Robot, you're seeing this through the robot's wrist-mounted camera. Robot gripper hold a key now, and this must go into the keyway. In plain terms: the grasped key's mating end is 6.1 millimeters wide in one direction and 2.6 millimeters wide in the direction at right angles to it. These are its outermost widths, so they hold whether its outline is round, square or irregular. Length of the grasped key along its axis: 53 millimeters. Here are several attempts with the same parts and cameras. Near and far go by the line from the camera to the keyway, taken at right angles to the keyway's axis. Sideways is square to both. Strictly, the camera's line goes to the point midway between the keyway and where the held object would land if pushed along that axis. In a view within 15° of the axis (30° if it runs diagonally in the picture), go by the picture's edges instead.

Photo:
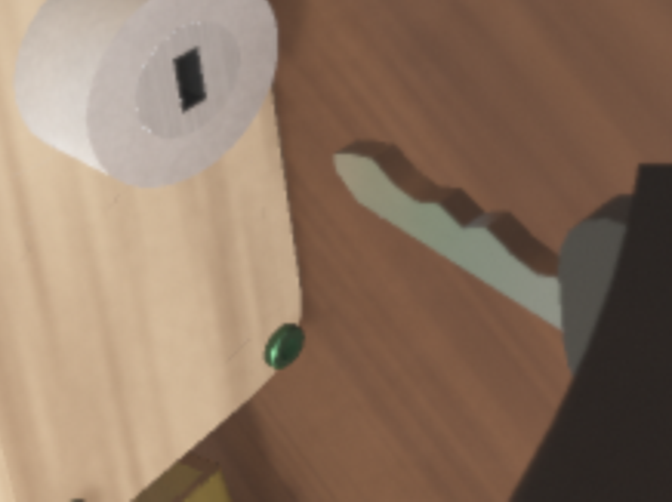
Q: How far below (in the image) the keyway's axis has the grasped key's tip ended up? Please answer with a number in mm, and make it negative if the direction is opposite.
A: +1
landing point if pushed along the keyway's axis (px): (193,87)

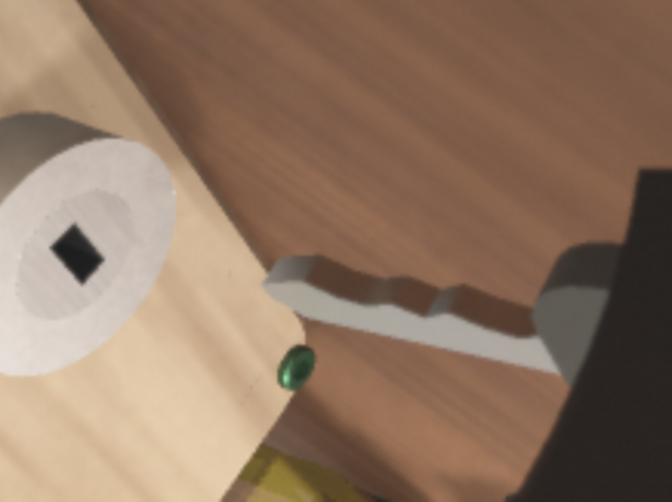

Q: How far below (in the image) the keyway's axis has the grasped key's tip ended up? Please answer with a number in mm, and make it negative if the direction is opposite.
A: -4
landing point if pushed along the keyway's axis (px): (89,204)

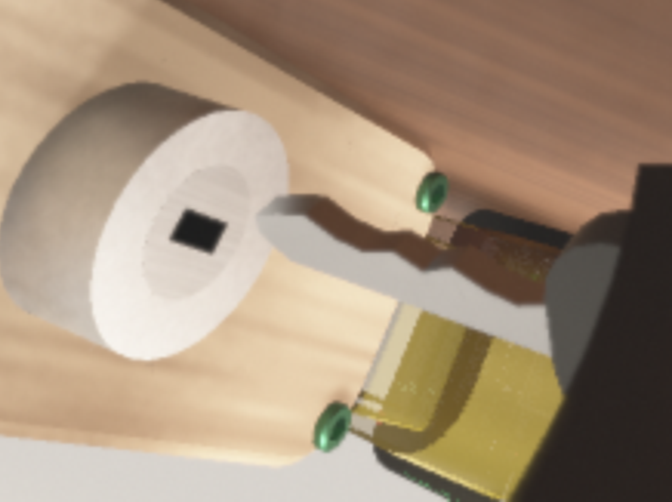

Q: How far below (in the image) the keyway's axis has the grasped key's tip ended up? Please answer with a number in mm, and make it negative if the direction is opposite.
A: -3
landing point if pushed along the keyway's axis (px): (188,185)

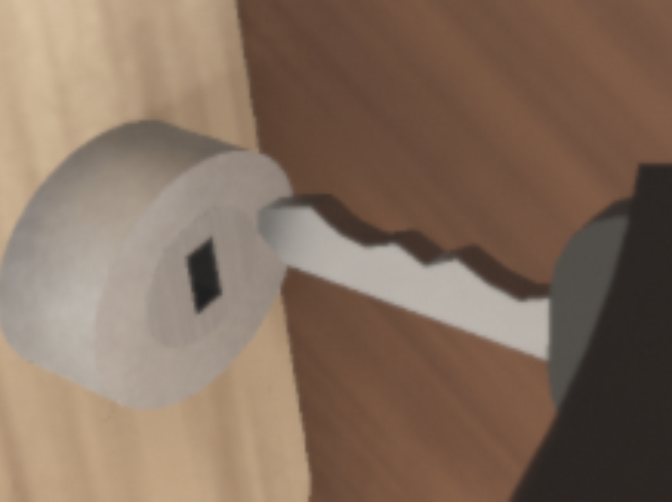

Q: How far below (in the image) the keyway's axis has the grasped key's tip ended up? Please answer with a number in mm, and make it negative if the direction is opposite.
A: -6
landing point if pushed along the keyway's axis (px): (215,195)

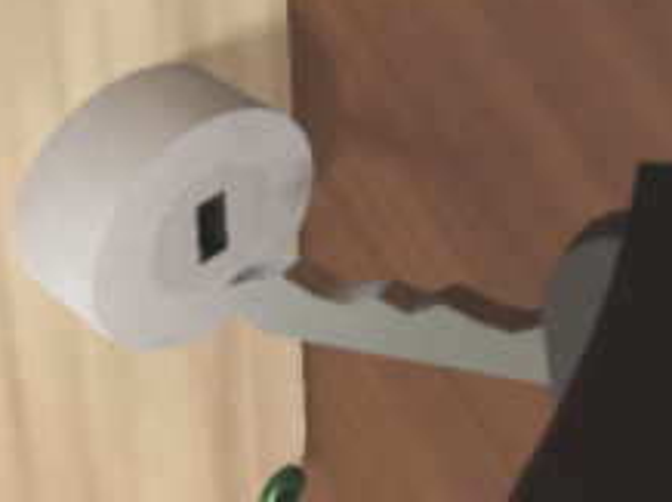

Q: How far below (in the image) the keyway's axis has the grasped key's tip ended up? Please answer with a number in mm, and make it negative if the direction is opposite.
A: +3
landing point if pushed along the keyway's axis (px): (181,247)

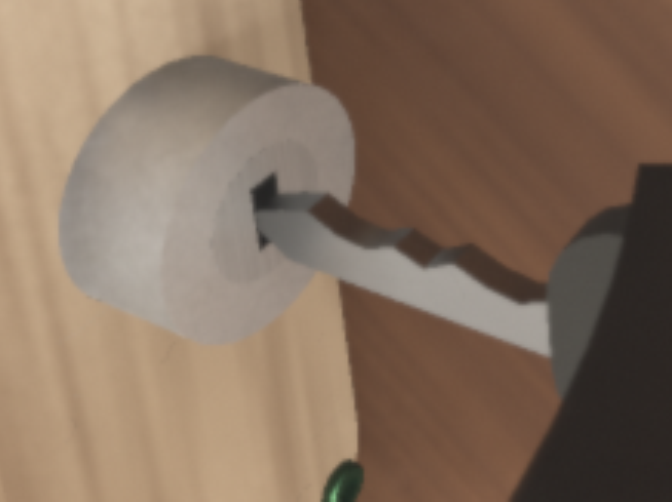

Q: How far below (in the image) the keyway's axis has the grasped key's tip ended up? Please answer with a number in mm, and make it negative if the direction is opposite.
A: 0
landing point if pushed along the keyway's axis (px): (267,210)

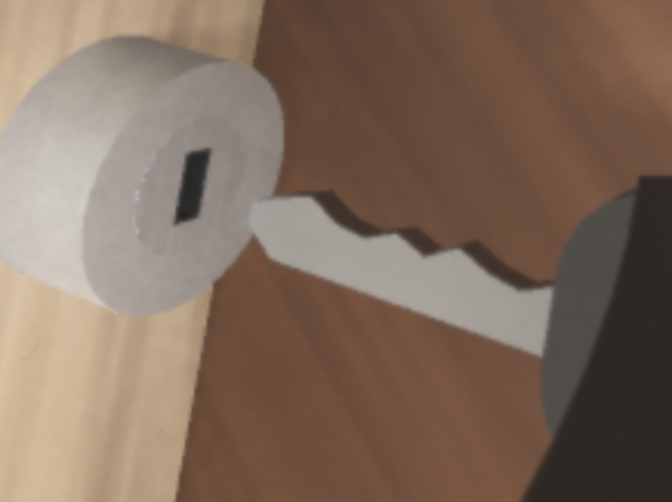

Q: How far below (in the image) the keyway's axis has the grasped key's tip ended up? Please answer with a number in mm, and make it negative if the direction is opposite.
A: 0
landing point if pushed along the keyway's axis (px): (192,185)

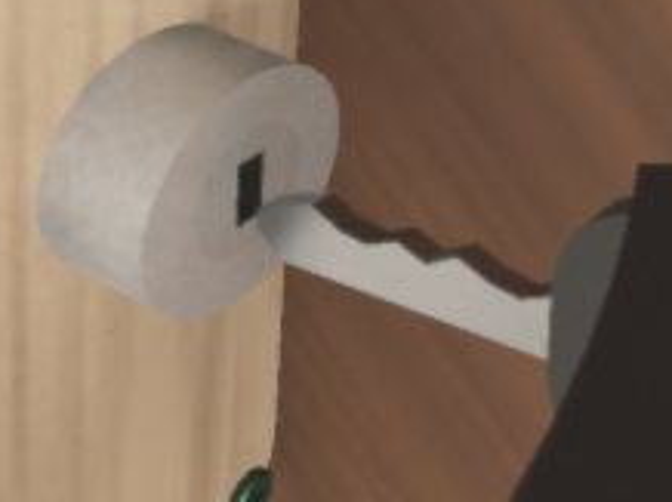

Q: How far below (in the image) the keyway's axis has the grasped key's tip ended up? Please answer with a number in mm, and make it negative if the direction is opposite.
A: +1
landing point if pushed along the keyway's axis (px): (257,206)
